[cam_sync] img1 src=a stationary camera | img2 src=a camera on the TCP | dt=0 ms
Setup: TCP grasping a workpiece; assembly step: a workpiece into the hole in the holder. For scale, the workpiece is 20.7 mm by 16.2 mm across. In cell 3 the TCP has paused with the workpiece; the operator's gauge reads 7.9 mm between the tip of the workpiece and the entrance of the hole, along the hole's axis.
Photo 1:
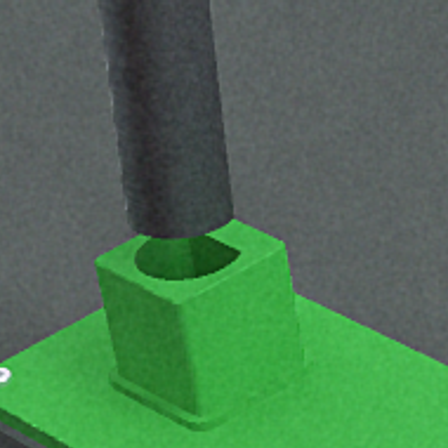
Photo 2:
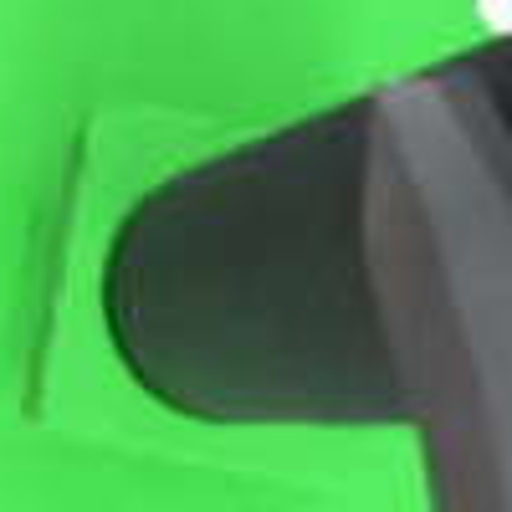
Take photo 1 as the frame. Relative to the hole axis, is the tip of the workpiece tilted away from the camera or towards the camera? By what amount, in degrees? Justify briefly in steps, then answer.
If it were straight, the workpiece would be seen about 62° from end-on
It's seen about 65° from end-on
Its rear end leans 65 - 62 = 3° away from the camera, so its tip points towards the camera
Answer: Towards, 3°

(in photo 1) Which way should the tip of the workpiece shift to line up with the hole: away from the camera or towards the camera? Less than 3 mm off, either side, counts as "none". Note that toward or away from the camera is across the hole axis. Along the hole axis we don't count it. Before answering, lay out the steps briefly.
Tip at (181,215), hole at (189,251)
Gap along the axis ≈ 7.9 mm
Pushed straight in, it lands at (189,251)
Its miss has a component of 0.1 px towards the camera
Scale that way ≈ 2.58 px/mm
Offset = 0.1 / 2.58 = 0.0 mm
Answer: none

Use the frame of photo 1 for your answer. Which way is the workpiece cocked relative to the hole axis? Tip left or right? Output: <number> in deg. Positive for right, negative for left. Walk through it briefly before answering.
Tip at (181,215)
30 mm back along its center line: (163,65)
If it were straight, that would be at (153,70)
The difference has a component of 10.7 px right
At about 5.49 px/mm, that's 10.7 / 5.49 = 1.9 mm
Its rear end leans asin(1.9 / 30) = 4° that way, so its tip points left
Answer: -4

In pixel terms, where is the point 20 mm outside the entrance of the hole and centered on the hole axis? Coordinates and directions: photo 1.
(170,158)

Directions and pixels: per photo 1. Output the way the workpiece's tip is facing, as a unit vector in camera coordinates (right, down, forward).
[0.07, 0.84, 0.55]

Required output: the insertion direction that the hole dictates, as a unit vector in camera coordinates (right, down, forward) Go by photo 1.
[0.12, 0.79, 0.60]

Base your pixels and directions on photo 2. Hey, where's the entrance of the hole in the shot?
(228,293)

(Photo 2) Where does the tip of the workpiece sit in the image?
(242,289)

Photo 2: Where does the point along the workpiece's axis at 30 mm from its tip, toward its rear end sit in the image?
(344,269)

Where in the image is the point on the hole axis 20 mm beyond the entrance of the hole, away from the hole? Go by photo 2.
(265,281)

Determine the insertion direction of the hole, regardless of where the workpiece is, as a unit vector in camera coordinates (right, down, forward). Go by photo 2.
[-0.01, 0.23, 0.97]

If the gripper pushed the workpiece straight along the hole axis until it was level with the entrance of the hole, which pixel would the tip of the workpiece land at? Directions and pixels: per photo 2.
(228,293)
